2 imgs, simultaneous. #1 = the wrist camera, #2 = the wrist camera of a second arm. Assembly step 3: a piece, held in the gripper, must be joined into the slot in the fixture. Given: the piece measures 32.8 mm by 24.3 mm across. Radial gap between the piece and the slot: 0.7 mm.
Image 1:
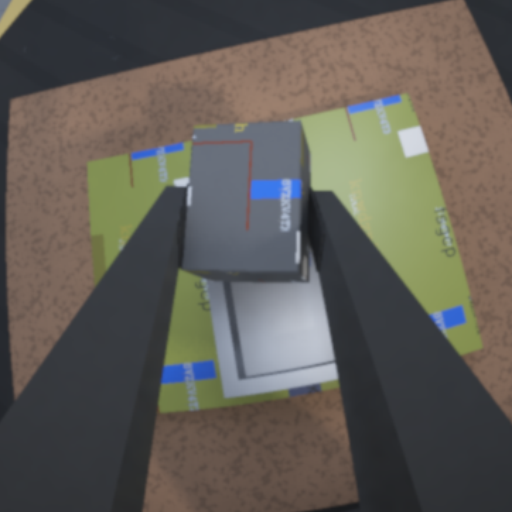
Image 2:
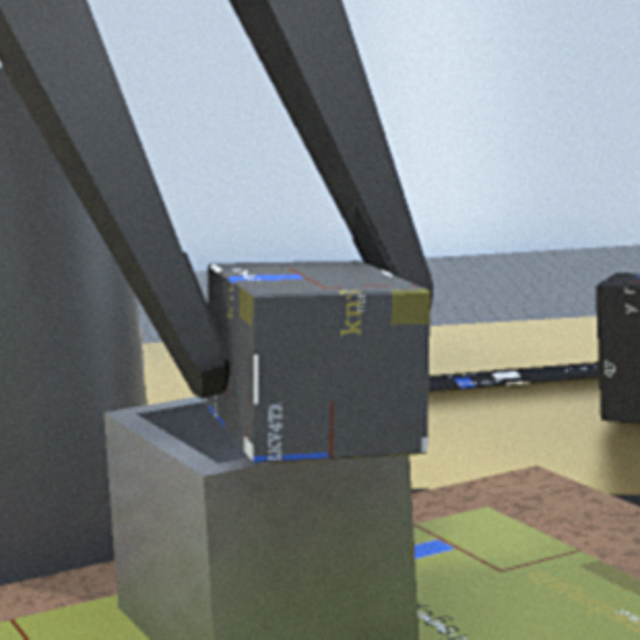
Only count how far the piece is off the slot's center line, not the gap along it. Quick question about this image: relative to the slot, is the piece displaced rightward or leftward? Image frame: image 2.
It's displaced rightward.
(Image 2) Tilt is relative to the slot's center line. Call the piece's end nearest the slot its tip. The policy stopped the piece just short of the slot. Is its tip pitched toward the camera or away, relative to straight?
Its tip is pitched toward the camera.
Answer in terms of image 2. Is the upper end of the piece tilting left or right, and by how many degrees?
Right, 4 degrees
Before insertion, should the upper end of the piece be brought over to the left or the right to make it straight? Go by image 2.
left
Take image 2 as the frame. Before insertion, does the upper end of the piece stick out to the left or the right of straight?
right
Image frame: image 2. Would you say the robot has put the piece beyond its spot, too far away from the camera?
No
